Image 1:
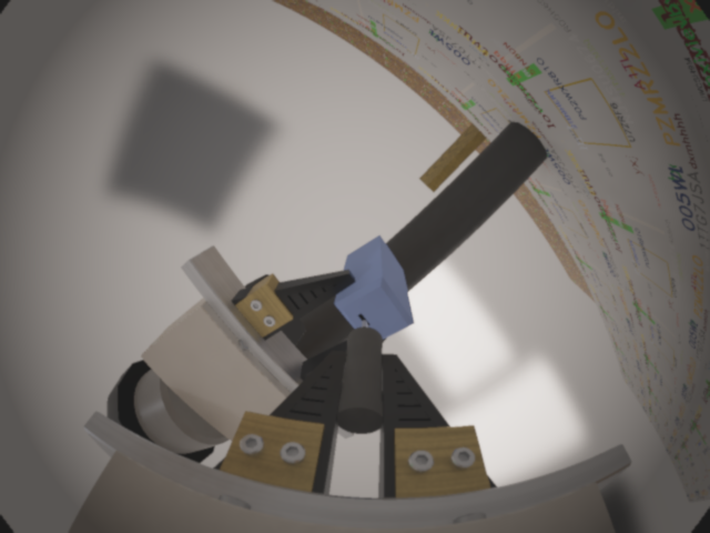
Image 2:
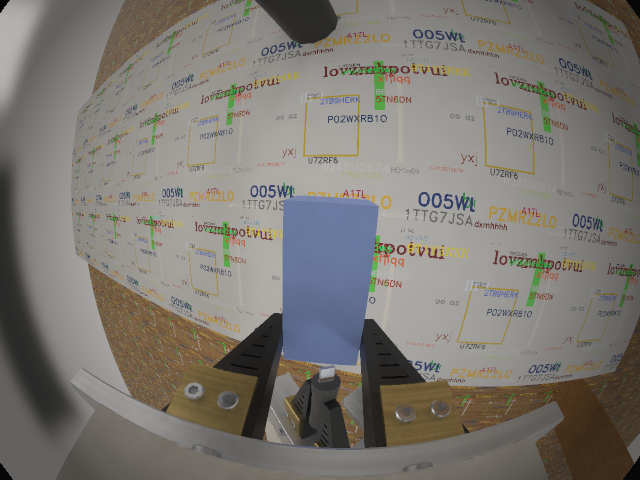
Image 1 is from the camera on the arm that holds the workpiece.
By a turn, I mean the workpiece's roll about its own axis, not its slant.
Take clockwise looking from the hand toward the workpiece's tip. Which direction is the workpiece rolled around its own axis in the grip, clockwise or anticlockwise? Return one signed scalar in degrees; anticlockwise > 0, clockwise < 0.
14.2
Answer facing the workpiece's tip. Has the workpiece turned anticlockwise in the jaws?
No
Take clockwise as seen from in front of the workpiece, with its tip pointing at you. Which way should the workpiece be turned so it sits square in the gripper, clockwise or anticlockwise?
Anticlockwise
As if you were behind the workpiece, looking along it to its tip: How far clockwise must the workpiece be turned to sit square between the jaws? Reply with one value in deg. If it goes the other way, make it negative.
14.2
